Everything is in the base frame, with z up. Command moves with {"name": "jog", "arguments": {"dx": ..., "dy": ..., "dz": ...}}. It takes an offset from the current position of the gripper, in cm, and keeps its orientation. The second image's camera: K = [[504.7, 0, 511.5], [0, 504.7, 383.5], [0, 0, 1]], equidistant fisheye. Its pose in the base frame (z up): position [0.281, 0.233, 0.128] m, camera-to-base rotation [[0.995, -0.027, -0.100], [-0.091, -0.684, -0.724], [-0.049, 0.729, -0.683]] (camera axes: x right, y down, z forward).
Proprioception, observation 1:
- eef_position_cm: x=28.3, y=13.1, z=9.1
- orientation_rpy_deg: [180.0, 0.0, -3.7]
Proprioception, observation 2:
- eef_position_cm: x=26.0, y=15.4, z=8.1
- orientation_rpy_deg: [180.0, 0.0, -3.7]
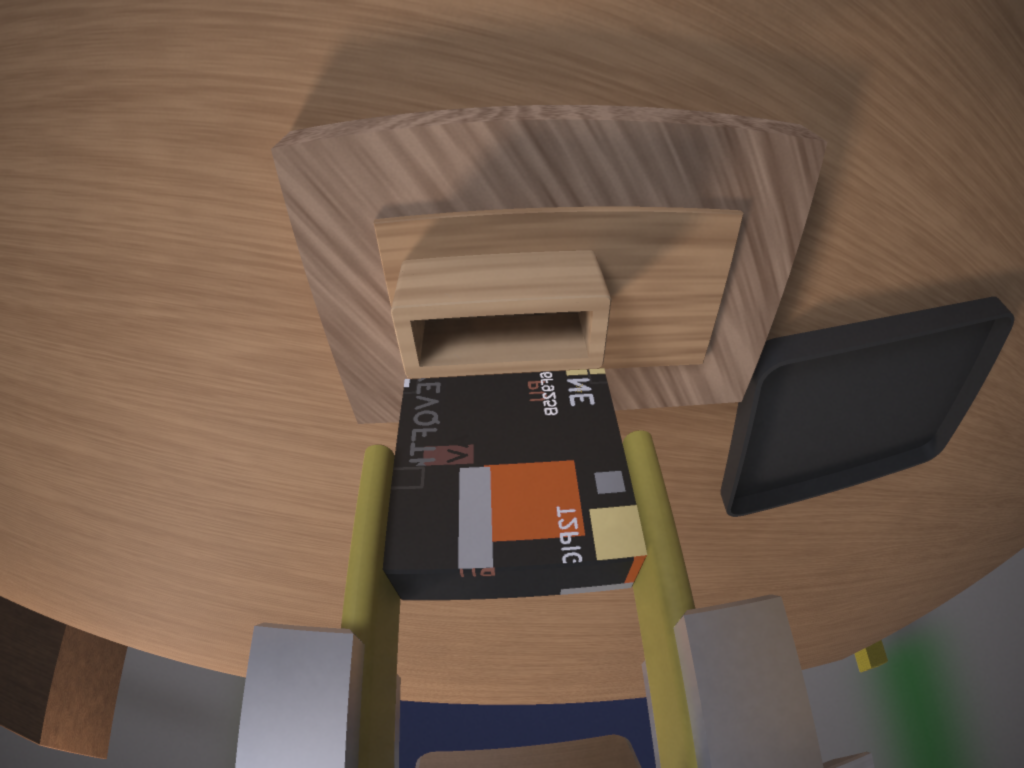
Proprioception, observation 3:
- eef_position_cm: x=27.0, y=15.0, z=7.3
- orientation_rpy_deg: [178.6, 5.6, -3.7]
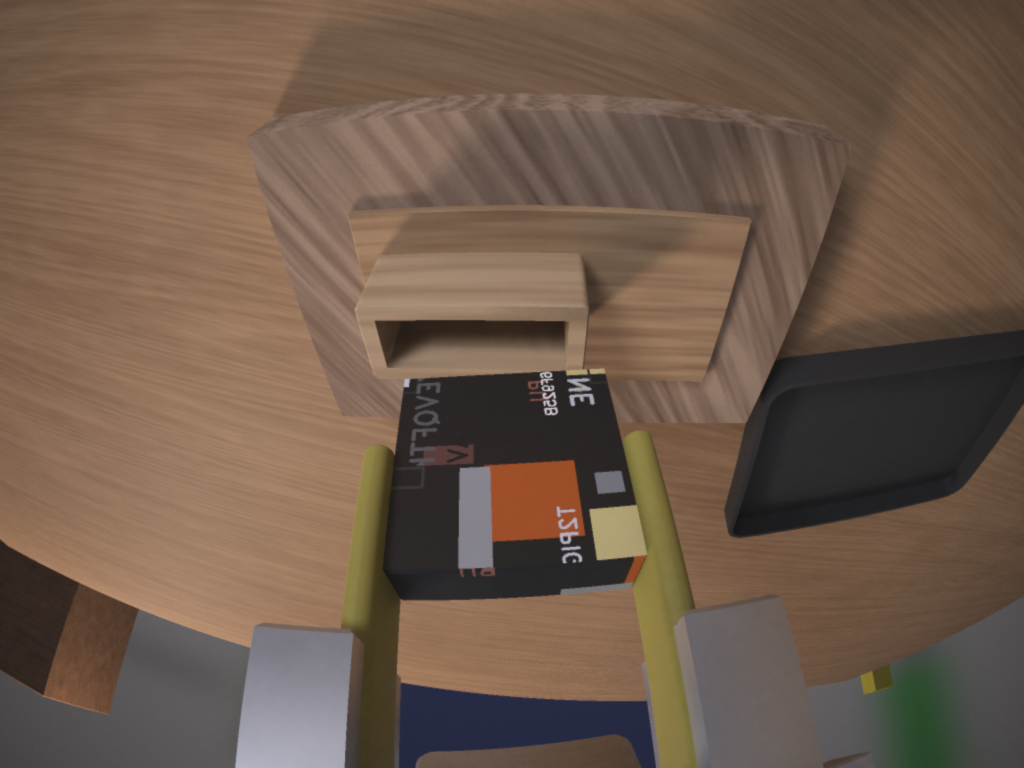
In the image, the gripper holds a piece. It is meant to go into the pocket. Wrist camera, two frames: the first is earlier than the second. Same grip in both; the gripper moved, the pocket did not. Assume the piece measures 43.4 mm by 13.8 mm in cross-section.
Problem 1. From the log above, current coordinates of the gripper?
x=27.0, y=15.0, z=7.3
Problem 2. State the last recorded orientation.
[178.6, 5.6, -3.7]
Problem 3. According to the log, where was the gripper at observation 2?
x=26.0, y=15.4, z=8.1
